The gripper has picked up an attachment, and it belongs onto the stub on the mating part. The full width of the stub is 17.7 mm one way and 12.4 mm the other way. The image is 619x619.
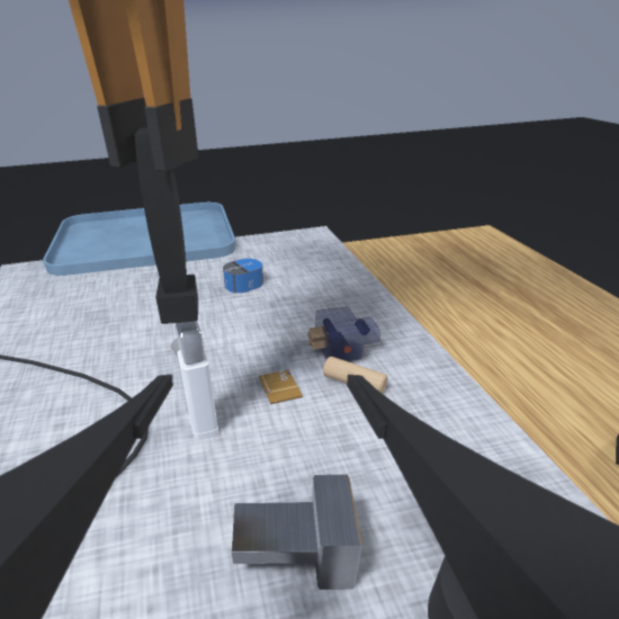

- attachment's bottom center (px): (180, 311)
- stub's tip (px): (187, 324)
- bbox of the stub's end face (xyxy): [177, 316, 197, 332]
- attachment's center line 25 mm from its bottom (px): (173, 268)
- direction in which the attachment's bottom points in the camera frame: [0.04, 0.80, 0.60]
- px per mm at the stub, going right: 1.8
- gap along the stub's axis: 9 mm
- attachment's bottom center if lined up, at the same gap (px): (185, 310)
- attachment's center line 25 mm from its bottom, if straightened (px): (173, 268)
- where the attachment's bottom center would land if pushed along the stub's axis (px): (182, 324)
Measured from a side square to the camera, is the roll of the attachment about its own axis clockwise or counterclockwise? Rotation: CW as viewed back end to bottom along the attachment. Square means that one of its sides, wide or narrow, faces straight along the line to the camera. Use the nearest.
clockwise
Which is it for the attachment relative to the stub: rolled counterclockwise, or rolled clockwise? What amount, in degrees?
12° clockwise
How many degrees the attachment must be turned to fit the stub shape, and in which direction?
12° counterclockwise
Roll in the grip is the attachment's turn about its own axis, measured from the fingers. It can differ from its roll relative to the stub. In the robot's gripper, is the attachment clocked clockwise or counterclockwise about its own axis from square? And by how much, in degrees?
32° counterclockwise
